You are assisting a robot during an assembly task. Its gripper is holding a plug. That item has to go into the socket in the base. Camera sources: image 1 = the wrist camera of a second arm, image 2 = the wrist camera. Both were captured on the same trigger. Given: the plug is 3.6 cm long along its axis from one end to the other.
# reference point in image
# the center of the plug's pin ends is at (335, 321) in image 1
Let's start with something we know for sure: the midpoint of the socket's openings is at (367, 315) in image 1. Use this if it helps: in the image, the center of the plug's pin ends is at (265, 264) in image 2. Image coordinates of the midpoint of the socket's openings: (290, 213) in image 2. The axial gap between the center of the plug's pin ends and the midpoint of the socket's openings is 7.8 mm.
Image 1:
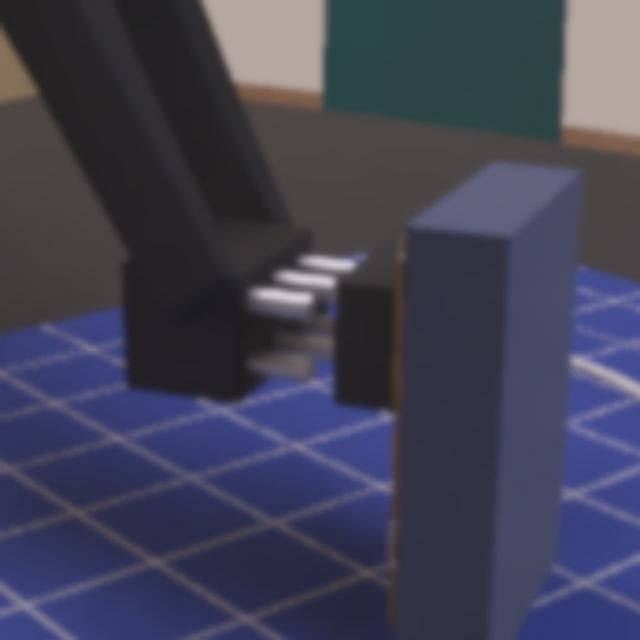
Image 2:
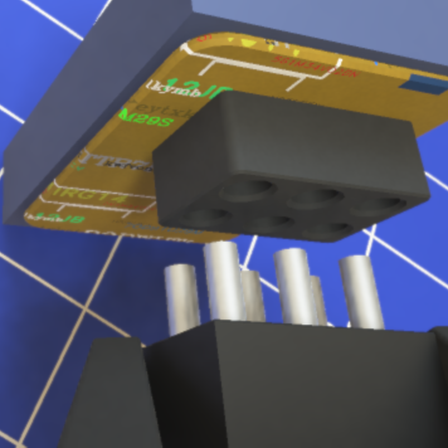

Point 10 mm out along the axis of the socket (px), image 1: (317, 309)
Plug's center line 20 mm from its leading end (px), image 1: (240, 309)
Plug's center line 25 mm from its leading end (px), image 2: (290, 435)
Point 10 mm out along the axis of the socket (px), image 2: (301, 274)
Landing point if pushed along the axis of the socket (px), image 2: (258, 217)
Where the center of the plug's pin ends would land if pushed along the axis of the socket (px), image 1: (374, 325)
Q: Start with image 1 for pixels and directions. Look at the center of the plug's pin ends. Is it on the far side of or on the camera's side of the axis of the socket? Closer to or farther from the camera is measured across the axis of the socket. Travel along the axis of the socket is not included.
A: Far side
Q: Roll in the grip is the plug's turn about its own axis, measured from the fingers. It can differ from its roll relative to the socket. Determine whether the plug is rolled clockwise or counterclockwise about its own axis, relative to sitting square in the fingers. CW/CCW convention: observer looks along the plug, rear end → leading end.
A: Clockwise
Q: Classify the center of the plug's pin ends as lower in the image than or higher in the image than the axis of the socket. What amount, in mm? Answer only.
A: Lower, 1.8 mm
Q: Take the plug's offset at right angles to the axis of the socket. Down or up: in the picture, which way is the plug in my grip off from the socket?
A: down
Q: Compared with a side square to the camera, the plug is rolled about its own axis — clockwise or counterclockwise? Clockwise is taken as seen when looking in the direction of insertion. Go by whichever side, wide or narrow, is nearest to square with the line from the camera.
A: Clockwise
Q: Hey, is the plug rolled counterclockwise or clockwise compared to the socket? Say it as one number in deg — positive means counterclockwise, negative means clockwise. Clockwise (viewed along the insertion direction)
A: 0
